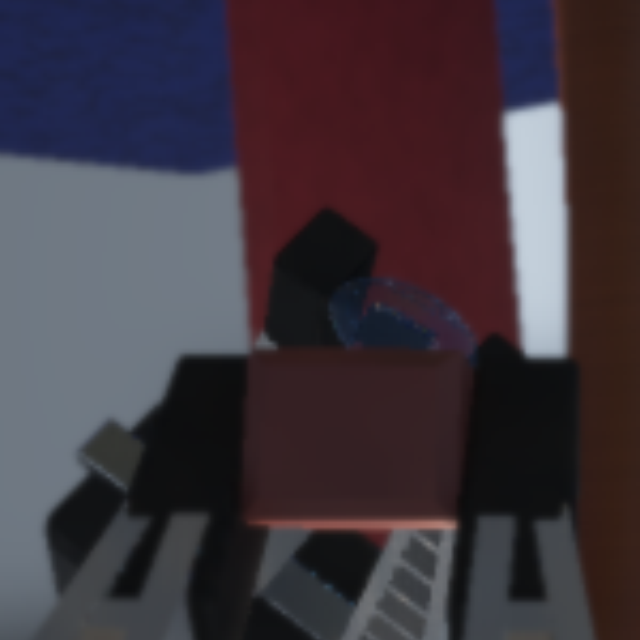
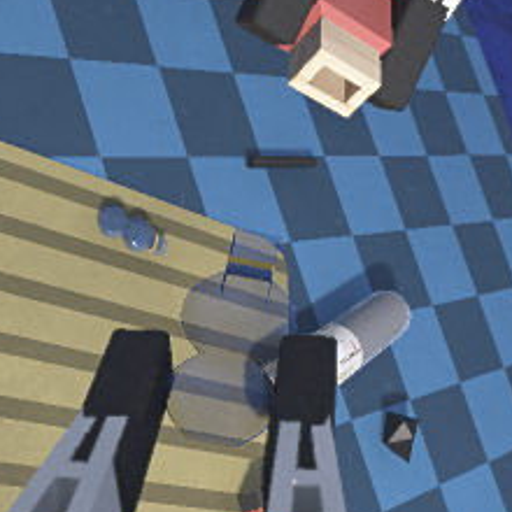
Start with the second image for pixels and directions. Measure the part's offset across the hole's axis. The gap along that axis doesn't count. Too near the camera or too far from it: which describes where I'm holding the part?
Too far from it.

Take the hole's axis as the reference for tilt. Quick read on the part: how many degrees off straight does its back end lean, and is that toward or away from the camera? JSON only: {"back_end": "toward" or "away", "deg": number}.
{"back_end": "away", "deg": 9}

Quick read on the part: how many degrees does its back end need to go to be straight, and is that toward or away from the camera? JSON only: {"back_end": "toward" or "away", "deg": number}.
{"back_end": "toward", "deg": 9}

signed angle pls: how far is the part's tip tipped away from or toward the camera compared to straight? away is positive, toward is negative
-9°

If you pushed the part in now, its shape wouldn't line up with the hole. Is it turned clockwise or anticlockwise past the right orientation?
It's turned anticlockwise past it.

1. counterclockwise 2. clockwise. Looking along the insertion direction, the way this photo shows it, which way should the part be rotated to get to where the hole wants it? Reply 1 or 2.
2

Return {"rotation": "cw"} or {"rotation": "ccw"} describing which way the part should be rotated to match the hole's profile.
{"rotation": "cw"}

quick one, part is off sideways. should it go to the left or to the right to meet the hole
to the right

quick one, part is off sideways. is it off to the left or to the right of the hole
to the left

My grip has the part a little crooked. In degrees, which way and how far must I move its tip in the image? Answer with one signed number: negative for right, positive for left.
8°

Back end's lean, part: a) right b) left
b

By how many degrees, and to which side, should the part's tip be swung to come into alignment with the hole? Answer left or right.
8 degrees, left

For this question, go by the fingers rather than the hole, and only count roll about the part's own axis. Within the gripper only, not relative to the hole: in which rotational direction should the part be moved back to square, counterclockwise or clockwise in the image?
Counterclockwise
